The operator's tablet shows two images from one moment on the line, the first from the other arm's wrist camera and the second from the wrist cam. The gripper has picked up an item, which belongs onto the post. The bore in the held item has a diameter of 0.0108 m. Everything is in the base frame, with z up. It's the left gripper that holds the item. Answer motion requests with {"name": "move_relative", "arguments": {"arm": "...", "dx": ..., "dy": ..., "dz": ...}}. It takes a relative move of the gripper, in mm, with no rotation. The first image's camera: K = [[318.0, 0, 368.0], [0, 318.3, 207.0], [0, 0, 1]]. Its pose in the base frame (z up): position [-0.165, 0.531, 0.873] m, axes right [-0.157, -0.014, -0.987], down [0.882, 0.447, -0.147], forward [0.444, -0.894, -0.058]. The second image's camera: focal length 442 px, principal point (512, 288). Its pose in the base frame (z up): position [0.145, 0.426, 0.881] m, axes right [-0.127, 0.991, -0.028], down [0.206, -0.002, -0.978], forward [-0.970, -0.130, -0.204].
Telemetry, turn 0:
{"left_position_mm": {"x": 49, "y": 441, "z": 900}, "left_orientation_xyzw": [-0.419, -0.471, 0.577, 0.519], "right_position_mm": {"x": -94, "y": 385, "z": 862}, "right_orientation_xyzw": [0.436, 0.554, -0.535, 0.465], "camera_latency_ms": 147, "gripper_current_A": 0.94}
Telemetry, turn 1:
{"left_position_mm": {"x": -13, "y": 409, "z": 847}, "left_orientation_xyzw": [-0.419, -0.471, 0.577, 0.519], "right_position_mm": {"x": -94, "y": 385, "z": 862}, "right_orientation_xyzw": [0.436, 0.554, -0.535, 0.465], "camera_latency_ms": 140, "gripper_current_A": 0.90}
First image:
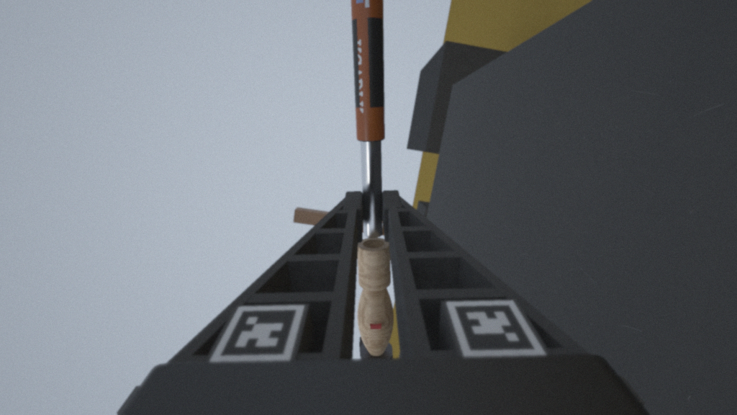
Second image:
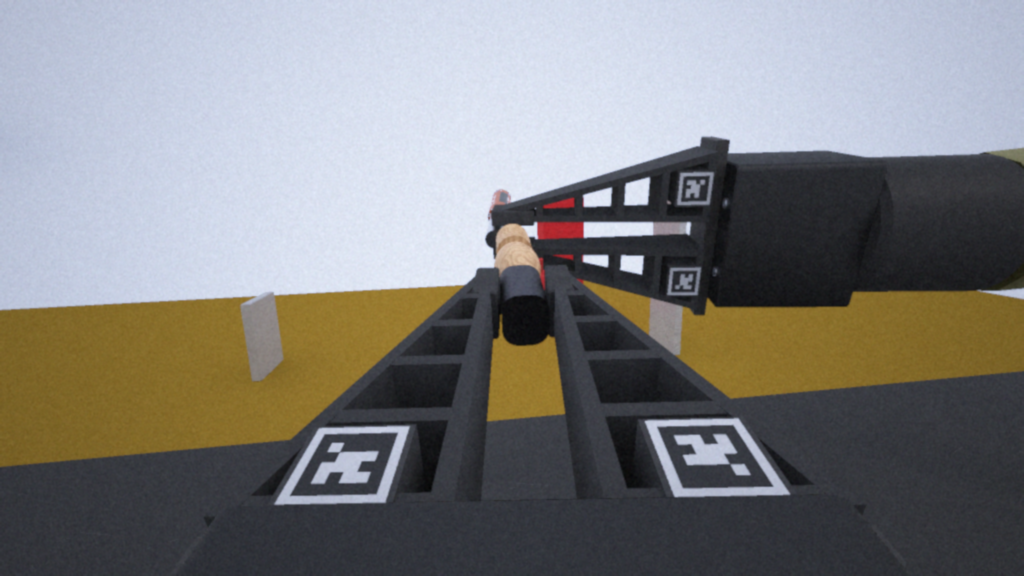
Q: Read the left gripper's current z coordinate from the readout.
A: 847
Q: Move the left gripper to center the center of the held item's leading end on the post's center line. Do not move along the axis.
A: {"name": "move_relative", "arguments": {"arm": "left", "dx": 1, "dy": -9, "dz": 0}}
